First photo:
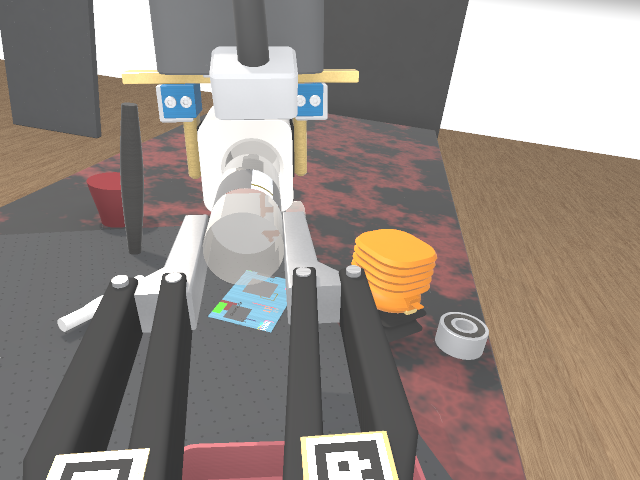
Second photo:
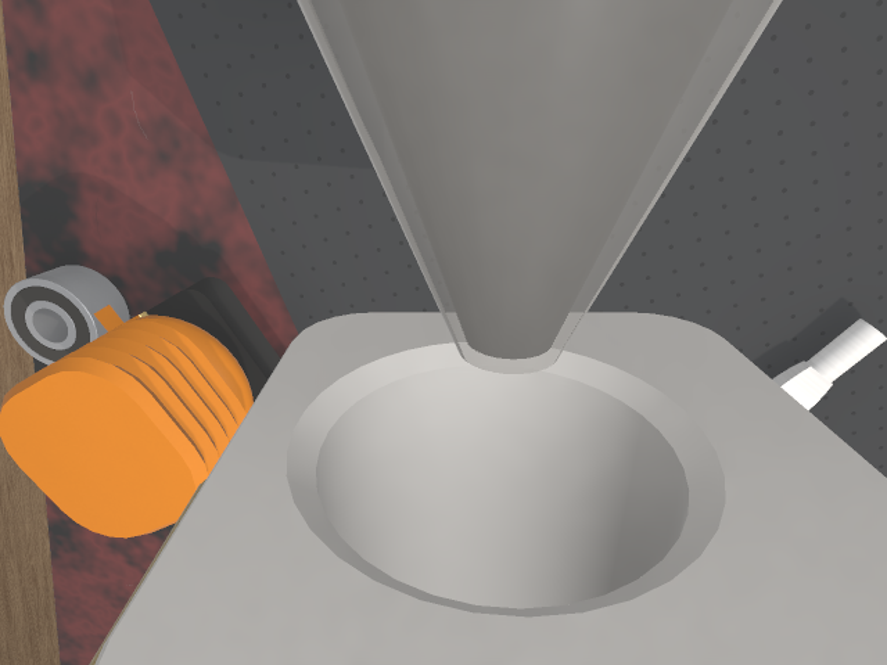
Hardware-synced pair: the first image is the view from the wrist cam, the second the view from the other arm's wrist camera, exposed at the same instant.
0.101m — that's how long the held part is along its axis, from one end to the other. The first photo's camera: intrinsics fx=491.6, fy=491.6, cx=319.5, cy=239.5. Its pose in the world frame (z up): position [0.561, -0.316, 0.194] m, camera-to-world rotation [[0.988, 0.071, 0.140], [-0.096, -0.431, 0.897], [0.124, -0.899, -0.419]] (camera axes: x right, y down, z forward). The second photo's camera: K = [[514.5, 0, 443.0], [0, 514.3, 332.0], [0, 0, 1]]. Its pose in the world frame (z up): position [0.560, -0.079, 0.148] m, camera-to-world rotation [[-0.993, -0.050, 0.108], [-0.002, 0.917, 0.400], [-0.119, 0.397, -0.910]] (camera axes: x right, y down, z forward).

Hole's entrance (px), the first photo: [252, 169]
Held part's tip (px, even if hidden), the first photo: [251, 167]
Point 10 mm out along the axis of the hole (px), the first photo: [252, 174]
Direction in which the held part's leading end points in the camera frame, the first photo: [-0.10, -0.42, 0.90]
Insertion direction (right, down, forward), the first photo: [-0.10, -0.42, 0.90]
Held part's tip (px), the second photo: [508, 349]
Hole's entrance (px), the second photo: [497, 429]
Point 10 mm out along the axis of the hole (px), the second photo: [503, 319]
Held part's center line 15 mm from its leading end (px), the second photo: [521, 117]
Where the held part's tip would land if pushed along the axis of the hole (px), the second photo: [502, 455]
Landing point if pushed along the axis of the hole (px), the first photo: [252, 162]
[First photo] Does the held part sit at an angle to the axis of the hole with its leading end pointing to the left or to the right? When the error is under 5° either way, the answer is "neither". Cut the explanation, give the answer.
neither
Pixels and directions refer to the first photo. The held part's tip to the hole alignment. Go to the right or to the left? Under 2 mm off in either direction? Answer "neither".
neither
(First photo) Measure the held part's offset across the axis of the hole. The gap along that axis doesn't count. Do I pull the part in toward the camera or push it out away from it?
Push it out away from the camera, 3.4 mm.
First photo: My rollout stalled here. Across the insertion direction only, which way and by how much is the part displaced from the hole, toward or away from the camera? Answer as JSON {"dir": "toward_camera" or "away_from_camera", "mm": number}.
{"dir": "toward_camera", "mm": 3.4}
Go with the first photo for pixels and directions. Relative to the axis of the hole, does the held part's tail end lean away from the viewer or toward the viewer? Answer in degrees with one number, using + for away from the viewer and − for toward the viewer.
0
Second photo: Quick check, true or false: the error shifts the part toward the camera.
True
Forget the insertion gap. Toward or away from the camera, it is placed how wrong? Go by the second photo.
Too much toward the camera
